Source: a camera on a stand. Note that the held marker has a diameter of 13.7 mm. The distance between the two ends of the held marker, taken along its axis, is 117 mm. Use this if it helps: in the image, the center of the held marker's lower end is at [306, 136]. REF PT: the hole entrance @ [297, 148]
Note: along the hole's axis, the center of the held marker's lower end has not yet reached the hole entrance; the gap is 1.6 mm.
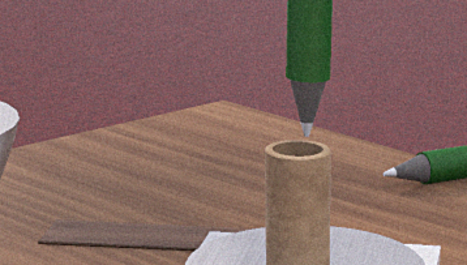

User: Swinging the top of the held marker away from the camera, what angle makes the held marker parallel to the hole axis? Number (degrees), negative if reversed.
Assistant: -1
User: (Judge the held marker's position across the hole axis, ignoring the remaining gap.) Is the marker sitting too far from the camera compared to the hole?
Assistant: Yes
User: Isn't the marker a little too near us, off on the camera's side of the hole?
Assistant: No
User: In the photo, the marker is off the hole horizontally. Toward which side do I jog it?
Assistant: The left side
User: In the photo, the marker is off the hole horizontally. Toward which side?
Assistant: The right side
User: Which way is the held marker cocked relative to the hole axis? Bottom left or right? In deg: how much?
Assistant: left, 1°
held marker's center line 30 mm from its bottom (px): [309, 41]
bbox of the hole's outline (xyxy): [272, 141, 323, 156]
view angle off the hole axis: 73°
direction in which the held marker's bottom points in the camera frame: [-0.08, 0.93, 0.37]
